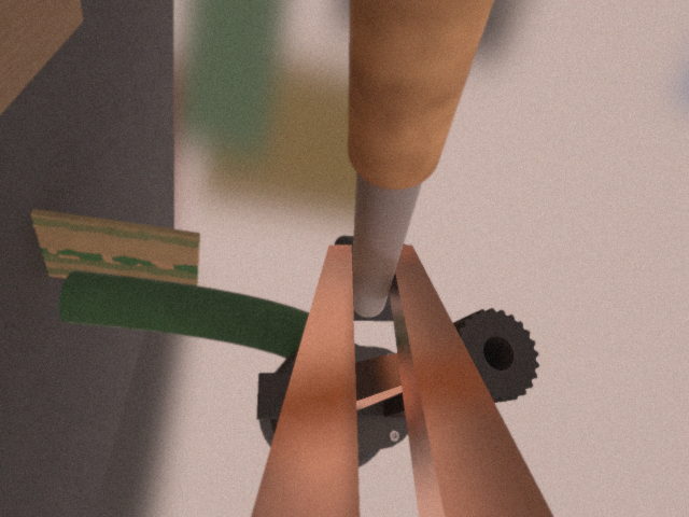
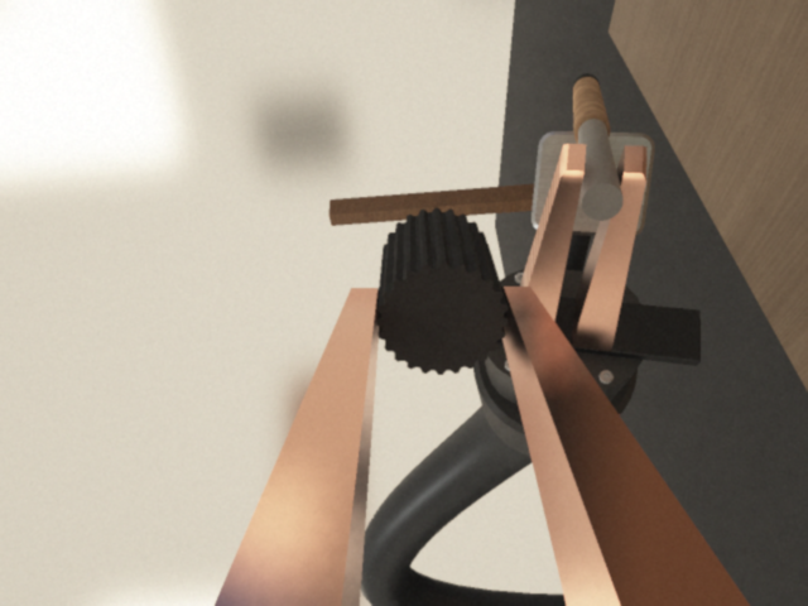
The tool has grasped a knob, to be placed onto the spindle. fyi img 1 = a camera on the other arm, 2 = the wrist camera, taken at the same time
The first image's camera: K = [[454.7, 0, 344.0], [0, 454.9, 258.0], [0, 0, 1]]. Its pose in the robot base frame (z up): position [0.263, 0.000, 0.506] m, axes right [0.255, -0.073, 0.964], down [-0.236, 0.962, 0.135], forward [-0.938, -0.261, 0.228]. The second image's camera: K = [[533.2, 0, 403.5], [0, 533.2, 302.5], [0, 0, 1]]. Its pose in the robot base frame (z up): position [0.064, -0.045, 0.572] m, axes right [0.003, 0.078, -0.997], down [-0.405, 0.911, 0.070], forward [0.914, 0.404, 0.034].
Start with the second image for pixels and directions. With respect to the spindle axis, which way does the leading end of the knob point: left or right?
Left
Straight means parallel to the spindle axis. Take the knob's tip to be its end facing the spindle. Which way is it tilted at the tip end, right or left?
left
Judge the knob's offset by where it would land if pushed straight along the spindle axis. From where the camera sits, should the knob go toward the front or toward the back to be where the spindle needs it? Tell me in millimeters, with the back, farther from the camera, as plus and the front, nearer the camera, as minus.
-12.8 mm
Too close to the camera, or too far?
Too far.
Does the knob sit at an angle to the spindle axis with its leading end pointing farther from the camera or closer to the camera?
Farther
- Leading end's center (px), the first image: (498, 353)
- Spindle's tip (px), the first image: (368, 300)
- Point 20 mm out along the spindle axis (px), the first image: (364, 322)
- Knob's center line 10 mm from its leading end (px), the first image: (476, 359)
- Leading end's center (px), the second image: (435, 258)
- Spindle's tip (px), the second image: (602, 202)
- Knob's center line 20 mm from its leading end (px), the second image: (440, 310)
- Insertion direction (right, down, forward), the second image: [0.25, -0.51, 0.82]
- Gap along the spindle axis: 11.4 mm
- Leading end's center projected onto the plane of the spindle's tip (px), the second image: (446, 235)
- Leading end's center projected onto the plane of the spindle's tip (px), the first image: (515, 343)
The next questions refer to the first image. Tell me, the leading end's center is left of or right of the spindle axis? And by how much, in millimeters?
Right, 31.2 mm
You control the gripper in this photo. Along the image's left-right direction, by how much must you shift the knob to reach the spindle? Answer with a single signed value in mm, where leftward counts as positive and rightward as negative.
+31.2 mm
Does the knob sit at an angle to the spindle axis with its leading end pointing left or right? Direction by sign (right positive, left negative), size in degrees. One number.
14
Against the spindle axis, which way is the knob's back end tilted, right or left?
Left
